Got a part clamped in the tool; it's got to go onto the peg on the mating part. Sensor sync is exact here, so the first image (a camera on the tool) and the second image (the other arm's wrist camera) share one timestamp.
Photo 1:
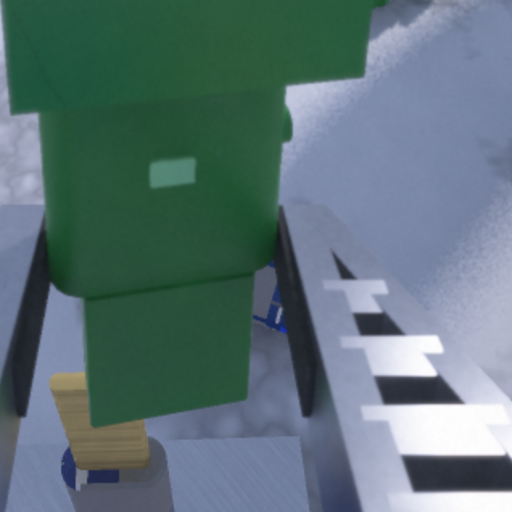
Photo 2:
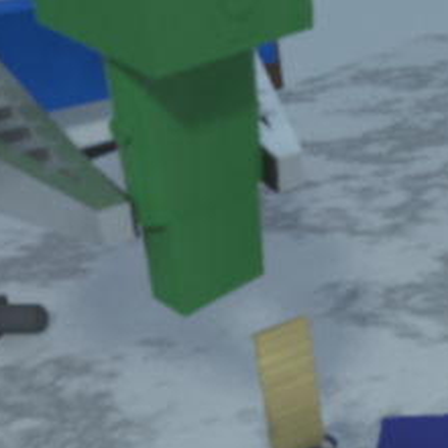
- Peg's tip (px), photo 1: (92, 380)
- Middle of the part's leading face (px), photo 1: (164, 381)
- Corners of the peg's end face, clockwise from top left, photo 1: (50, 373), (135, 370), (135, 387), (48, 390)
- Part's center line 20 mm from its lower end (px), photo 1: (164, 229)
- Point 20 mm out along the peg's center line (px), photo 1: (69, 289)
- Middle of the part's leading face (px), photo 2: (210, 286)
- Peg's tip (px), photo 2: (280, 326)
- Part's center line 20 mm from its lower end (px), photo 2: (197, 174)
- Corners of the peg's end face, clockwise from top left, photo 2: (250, 334), (303, 315), (309, 318), (256, 337)
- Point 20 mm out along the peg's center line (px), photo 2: (263, 209)
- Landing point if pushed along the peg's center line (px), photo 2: (219, 336)
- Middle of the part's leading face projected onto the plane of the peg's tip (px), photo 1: (168, 416)

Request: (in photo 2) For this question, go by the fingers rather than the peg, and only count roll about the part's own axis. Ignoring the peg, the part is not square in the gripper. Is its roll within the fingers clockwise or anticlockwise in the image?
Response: Anticlockwise

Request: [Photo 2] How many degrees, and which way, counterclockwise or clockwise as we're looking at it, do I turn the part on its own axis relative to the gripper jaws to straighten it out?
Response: 11 degrees clockwise

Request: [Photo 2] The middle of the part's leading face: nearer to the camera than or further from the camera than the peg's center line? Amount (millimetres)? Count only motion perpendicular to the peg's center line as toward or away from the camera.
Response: Nearer, 0.2 mm

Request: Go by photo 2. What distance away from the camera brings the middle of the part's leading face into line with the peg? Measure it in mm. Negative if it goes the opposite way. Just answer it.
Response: 0.2

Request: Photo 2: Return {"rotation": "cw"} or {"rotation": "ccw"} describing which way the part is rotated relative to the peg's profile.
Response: {"rotation": "ccw"}

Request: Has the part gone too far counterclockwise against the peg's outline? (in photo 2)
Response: Yes

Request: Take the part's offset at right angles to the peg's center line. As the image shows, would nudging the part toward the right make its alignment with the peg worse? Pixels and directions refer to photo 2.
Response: No

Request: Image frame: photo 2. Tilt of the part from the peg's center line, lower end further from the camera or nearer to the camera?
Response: Further

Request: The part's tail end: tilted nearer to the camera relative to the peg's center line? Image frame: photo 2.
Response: Yes
